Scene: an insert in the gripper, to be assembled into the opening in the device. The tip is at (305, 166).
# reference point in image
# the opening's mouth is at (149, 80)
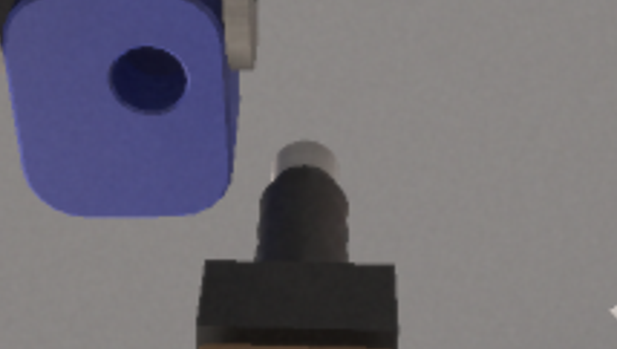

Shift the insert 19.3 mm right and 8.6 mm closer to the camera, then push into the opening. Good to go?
Not yet. That move goes the wrong way. Move the insert 19.3 mm left and 8.6 mm closer to the camera. Then guide it straight in.
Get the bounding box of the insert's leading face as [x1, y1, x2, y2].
[272, 139, 338, 194]
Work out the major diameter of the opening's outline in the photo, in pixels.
76
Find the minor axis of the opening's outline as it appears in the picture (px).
64
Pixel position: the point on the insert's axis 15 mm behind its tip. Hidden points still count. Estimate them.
(302, 243)
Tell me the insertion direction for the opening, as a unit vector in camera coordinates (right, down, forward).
[0.00, -0.53, 0.85]
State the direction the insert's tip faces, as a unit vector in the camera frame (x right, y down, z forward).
[0.02, -0.52, 0.86]
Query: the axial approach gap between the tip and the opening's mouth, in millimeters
1.4
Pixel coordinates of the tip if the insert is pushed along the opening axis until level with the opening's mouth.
(305, 160)
